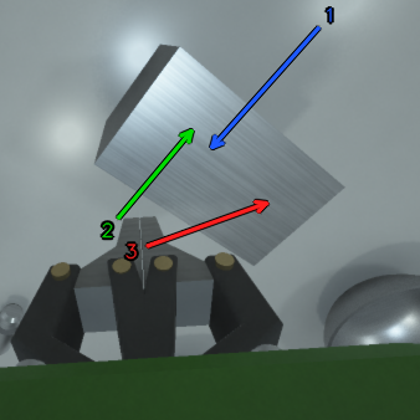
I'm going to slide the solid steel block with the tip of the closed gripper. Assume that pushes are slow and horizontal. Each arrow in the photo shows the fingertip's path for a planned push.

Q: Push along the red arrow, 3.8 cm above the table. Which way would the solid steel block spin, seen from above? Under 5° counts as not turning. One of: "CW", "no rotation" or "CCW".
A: CCW

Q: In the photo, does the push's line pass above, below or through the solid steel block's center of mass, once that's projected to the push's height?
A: Below it

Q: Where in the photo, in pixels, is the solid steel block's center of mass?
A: (203, 147)

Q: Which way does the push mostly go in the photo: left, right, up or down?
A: right
